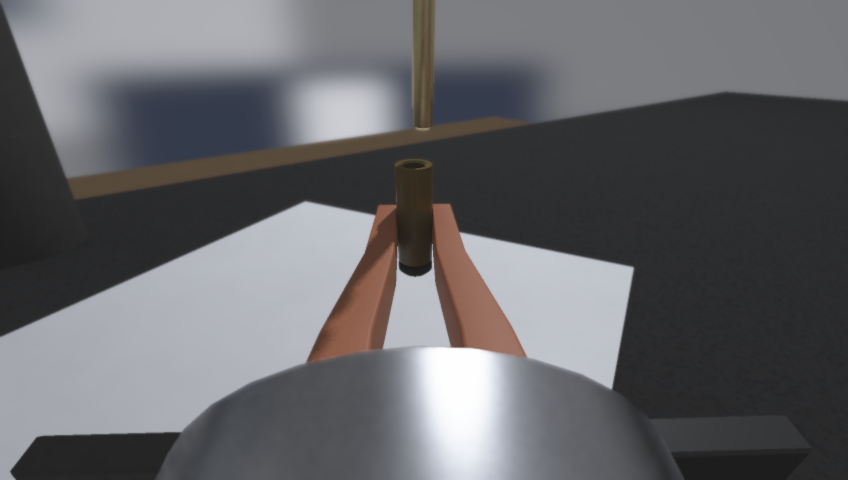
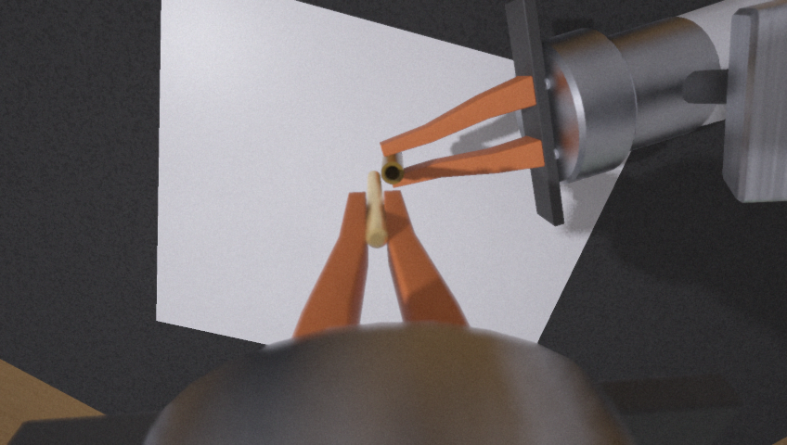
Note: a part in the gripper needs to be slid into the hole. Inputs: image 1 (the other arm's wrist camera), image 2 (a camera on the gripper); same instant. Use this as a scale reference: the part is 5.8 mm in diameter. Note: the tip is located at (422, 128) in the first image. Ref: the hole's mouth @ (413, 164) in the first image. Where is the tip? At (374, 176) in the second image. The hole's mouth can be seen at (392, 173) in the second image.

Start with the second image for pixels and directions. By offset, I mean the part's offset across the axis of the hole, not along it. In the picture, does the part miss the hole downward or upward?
It misses upward in the picture.
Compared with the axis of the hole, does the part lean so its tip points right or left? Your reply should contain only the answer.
Left
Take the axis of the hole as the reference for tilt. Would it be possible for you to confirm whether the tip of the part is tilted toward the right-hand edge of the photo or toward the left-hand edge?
It is tilted toward the left-hand edge.
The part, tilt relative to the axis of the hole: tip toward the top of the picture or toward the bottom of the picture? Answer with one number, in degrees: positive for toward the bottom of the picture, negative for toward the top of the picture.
2
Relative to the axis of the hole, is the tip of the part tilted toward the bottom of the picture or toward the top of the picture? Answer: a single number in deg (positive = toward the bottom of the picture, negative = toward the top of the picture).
2
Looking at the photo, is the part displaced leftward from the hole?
Yes
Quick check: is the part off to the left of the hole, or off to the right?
It's off to the left.
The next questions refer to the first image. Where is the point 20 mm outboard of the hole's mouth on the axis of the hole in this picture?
(412, 90)
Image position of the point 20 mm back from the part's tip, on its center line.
(423, 54)
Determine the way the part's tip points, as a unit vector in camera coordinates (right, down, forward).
[-0.01, 0.86, 0.51]
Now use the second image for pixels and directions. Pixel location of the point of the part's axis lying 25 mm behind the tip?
(374, 192)
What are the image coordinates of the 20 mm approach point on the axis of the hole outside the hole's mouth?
(392, 185)
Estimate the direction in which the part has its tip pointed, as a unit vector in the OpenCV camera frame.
[-0.06, -0.34, 0.94]
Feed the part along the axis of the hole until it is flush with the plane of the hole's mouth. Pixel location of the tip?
(374, 171)
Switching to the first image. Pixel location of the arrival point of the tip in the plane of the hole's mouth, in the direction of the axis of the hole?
(422, 156)
